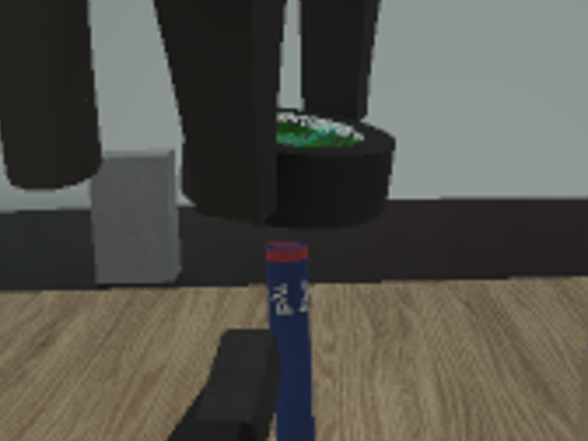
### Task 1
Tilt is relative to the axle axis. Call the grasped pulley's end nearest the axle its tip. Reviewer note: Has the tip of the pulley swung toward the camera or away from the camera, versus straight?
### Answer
The tip has swung 6.6° away from the camera.
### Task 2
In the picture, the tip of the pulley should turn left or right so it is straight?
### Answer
right
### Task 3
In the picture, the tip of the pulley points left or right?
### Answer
left
